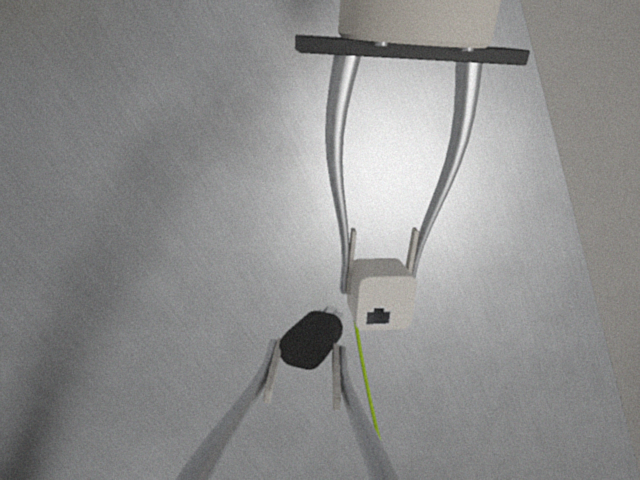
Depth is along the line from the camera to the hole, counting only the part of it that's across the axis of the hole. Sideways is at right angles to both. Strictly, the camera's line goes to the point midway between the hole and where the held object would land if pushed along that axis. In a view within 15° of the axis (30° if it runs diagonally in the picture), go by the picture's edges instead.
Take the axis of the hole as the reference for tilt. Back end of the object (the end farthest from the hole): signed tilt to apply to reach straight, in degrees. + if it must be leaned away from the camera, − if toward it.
23°

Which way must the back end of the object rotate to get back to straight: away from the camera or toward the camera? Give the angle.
Away from the camera, 23°

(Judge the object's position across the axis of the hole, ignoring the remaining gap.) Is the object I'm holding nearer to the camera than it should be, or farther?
It's nearer than it should be.

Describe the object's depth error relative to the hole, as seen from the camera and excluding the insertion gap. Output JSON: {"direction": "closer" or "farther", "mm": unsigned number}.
{"direction": "closer", "mm": 13.4}

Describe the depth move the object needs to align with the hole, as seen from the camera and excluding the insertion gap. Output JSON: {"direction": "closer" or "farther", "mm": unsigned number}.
{"direction": "farther", "mm": 13.4}

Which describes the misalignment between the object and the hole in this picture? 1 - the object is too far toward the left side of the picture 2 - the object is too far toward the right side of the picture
1

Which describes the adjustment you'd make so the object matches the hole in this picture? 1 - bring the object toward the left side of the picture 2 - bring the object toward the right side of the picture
2

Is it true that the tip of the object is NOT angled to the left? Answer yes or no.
yes

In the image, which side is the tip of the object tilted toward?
Right

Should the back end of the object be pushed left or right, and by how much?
Right, 17°
